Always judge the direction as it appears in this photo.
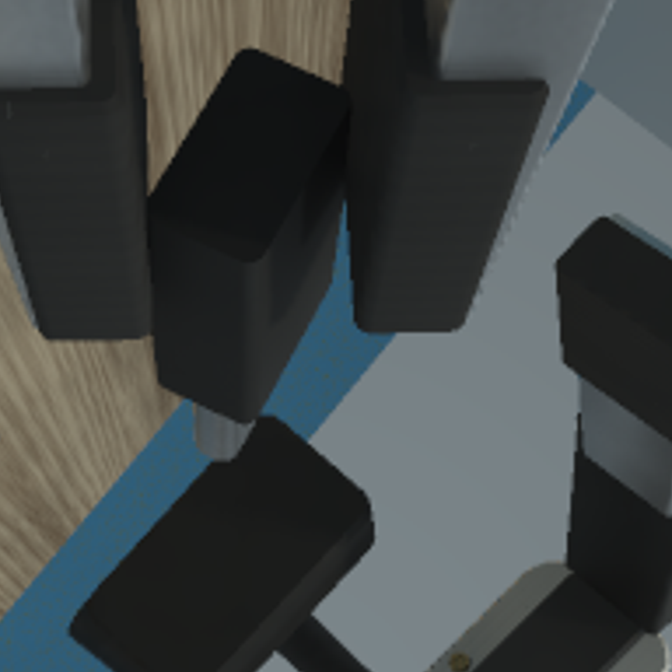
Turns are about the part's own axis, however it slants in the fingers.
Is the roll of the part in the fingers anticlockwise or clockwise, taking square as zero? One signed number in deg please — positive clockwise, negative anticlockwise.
29
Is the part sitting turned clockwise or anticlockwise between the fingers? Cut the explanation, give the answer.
Clockwise
